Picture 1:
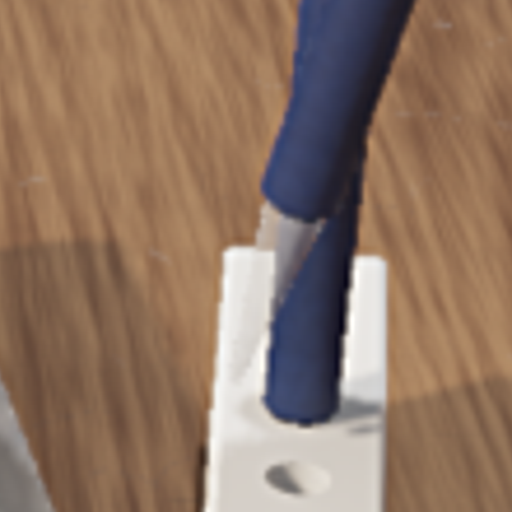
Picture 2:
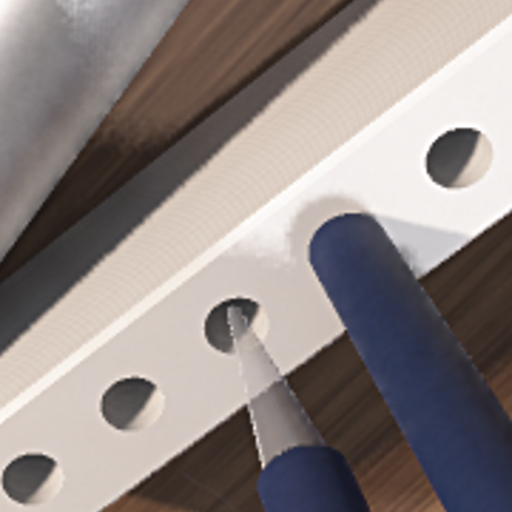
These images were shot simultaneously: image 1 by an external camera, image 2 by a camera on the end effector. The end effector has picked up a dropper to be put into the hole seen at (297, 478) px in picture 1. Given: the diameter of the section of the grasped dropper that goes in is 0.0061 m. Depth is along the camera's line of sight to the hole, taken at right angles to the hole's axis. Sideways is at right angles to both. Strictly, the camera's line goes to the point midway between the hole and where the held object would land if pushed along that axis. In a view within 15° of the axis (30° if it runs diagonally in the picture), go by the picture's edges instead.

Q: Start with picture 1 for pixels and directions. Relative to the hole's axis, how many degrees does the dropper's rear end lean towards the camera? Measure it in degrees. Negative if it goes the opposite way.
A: 4
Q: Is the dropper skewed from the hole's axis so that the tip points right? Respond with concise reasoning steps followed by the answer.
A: Tip at (234, 379)
30 mm back along its center line: (326, 123)
If it were straight, that would be at (259, 101)
The difference has a component of 68.5 px right
At about 10.63 px/mm, that's 68.5 / 10.63 = 6.4 mm
Its rear end leans asin(6.4 / 30) = 12° that way, so its tip points left
=> No
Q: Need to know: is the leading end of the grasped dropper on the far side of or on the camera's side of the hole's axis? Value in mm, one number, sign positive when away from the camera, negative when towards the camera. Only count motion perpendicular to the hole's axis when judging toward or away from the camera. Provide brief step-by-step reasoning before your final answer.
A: Picture 1: tip at (234, 379), hole at (297, 478)
Picture 2: tip at (233, 310), hole at (236, 326)
Let g be the gap along the axis, d the offset away from picture 1's camera, and s the offset to the right in picture 1
s ≈ -7.1 mm
In picture 1 it looks 9.1 mm out along the axis: 0.87 g + 0.49 d = 9.1
In picture 2 it looks 0.3 mm across the axis (right is positive): 0.96 d + 0.29 s = 0.3
Solving: g = 9.1 mm, d = 2.5 mm
=> 2.5
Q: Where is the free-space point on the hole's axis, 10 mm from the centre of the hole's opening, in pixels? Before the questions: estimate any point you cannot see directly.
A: (306, 389)
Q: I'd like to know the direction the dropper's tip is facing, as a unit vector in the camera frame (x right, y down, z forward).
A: [-0.23, 0.78, 0.59]
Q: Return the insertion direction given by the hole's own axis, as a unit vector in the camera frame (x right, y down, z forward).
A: [-0.03, 0.85, 0.52]
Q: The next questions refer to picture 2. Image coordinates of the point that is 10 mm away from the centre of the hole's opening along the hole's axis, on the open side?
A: (257, 377)
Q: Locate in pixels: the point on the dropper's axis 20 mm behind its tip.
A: (297, 462)
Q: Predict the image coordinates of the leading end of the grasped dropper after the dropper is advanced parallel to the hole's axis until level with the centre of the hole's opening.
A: (214, 266)
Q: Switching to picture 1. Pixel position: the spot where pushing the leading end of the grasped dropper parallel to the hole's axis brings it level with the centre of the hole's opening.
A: (227, 459)
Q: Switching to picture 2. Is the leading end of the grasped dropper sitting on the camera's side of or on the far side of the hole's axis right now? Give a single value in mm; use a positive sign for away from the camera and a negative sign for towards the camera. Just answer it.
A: -7.5
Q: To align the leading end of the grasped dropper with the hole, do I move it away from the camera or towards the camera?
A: Away
